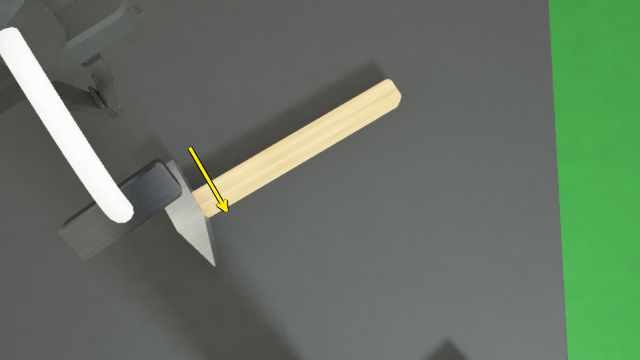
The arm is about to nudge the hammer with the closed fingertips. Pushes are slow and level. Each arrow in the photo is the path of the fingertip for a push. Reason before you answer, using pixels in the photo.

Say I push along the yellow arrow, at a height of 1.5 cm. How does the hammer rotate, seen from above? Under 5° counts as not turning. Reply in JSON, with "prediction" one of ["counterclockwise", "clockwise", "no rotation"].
Center of mass: (198, 201)
Path: (190, 148) to (225, 209)
Looking along the push, its line passes 1.8 cm left of the center of mass.
Pushing on the left turns it clockwise.
Answer: {"prediction": "clockwise"}
